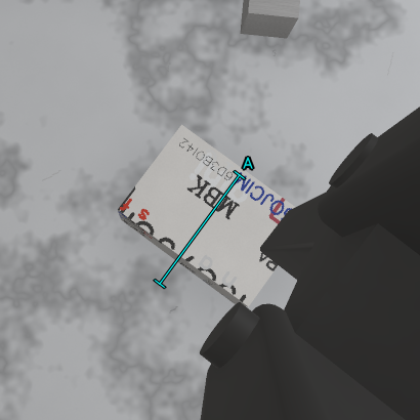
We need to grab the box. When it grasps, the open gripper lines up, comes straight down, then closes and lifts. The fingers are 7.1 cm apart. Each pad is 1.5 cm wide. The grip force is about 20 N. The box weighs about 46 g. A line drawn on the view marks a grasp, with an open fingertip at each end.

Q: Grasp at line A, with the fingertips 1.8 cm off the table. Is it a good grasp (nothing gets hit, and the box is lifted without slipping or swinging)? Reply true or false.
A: true
